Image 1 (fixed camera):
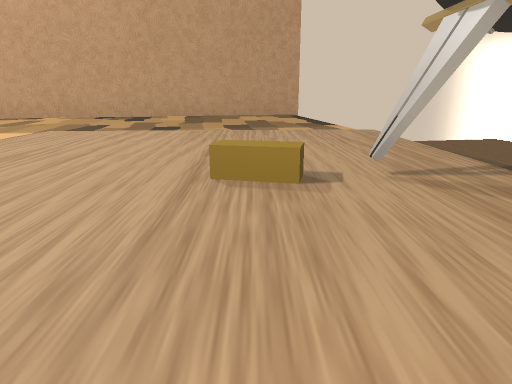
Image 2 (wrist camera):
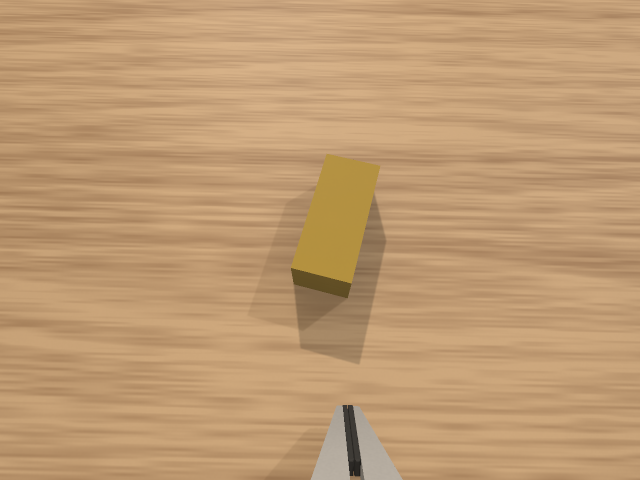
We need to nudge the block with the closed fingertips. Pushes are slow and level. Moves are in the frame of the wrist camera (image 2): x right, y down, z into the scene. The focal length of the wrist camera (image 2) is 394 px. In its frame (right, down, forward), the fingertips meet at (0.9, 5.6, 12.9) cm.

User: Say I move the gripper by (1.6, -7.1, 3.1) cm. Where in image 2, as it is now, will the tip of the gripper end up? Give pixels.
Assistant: (380, 203)

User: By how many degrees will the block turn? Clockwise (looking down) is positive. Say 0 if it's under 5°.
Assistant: 0

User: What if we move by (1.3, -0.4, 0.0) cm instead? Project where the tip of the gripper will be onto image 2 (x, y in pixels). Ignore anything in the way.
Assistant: (386, 398)
